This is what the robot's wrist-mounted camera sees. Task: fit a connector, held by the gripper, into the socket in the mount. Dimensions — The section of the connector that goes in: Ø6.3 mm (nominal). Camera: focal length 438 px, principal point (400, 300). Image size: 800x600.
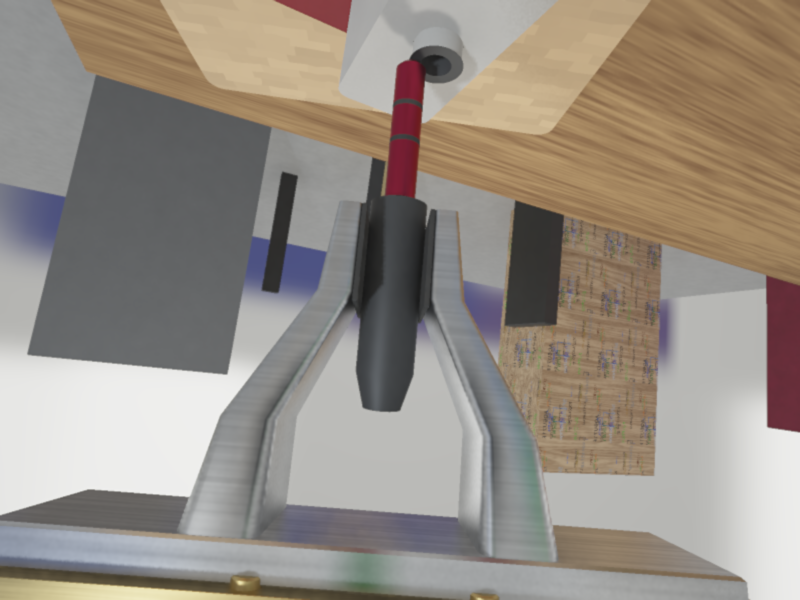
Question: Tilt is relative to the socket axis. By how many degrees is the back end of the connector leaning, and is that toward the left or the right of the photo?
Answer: 2°, toward the right.
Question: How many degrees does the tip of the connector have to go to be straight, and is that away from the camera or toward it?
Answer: 3°, away from the camera
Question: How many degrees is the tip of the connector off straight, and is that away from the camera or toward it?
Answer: 3°, toward the camera
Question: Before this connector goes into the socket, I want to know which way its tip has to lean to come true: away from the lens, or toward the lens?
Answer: Away from the lens
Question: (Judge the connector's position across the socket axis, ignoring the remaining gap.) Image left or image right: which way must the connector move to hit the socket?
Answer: Image right
